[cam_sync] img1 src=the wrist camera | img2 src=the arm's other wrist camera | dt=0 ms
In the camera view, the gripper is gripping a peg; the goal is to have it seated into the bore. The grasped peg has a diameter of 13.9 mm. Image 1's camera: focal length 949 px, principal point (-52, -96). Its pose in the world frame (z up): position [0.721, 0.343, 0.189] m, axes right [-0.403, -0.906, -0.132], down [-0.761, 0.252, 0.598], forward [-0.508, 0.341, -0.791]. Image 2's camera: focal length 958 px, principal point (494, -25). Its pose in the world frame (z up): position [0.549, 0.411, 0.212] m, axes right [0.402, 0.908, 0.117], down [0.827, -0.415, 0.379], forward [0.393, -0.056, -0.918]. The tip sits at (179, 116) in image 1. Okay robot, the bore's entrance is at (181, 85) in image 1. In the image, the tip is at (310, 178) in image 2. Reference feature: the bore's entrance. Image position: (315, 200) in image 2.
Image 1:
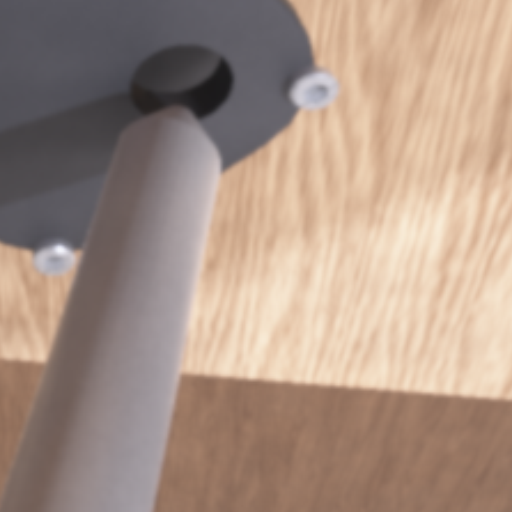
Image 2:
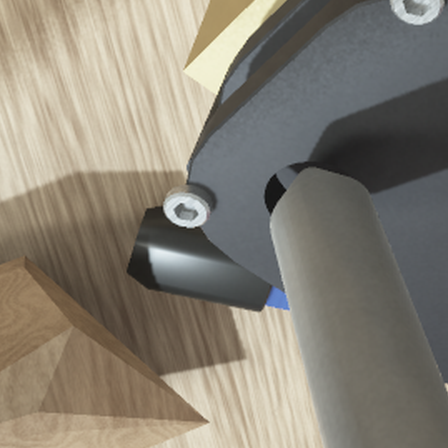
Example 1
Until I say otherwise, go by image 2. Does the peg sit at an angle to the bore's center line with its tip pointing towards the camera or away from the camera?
Away
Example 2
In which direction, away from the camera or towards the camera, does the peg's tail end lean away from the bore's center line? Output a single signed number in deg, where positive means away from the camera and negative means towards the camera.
-8
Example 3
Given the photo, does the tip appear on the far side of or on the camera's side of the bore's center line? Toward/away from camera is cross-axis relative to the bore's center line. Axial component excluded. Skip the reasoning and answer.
Camera's side
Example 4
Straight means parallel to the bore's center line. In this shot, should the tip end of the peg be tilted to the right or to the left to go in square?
It should be tilted to the right.
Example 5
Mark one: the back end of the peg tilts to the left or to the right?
right
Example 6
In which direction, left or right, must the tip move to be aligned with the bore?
Right
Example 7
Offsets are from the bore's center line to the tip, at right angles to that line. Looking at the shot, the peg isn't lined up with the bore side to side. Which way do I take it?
Right
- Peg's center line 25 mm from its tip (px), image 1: (143, 250)
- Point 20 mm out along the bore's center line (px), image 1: (214, 192)
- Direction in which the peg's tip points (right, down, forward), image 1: [0.37, -0.48, 0.79]
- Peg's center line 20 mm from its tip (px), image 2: (341, 277)
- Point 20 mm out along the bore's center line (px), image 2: (288, 310)
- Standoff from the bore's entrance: 0.9 mm
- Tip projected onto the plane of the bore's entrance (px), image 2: (311, 174)
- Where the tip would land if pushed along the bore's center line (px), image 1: (177, 112)
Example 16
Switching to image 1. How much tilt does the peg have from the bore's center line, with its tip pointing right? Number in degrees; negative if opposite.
+20
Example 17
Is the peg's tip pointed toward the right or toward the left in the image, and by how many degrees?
Toward the right, 20°
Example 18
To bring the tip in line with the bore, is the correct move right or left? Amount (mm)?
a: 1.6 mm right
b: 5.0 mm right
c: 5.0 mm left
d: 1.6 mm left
a
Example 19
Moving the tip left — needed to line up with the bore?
No
